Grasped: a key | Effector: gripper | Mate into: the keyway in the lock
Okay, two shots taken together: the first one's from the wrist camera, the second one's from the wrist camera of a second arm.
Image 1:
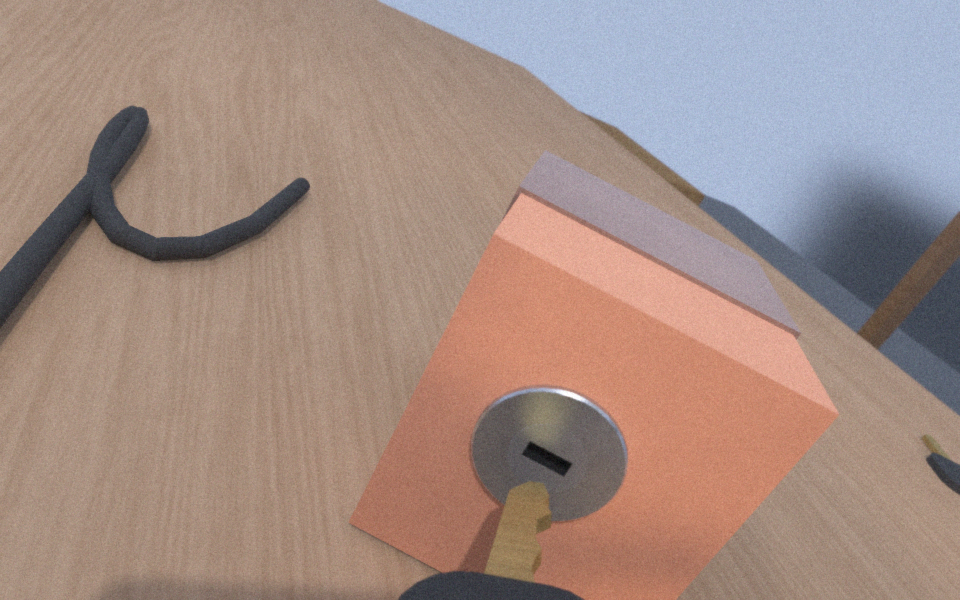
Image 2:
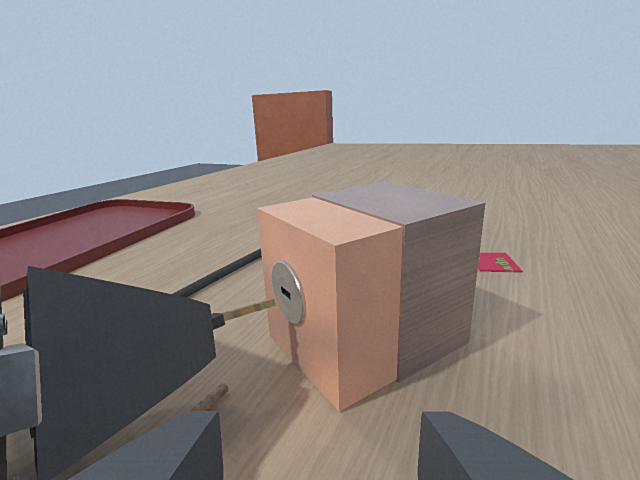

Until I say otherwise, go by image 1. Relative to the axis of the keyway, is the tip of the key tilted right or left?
Right
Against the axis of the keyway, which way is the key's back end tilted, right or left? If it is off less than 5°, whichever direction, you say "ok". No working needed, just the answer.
ok
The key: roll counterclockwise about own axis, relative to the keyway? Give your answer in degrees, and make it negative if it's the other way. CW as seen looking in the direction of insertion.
25
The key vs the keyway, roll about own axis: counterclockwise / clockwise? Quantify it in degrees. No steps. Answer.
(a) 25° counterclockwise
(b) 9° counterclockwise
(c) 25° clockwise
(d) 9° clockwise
a
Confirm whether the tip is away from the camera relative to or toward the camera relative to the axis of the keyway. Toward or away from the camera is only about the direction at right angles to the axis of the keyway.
Away
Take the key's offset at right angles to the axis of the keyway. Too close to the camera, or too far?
Too far.
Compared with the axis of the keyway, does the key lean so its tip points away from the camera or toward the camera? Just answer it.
Away
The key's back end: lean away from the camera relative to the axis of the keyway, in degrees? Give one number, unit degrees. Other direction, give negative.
-2
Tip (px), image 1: (536, 489)
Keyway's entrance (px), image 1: (547, 458)
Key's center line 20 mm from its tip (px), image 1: (514, 577)
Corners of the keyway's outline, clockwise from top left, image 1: (529, 440), (573, 463), (563, 476), (521, 454)
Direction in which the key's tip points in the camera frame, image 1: [0.23, -0.33, 0.92]
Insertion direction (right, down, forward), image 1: [0.20, -0.36, 0.91]
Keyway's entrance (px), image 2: (285, 292)
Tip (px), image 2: (274, 302)
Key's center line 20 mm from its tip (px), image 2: (226, 316)
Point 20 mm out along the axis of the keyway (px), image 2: (240, 307)
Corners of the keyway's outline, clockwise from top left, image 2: (280, 285), (290, 293), (290, 300), (281, 292)
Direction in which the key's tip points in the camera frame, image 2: [0.86, -0.19, 0.47]
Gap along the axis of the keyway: 5.6 mm
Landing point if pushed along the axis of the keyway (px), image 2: (286, 297)
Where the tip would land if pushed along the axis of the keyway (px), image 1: (540, 468)
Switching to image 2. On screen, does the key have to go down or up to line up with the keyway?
Up
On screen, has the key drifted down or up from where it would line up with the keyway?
Down
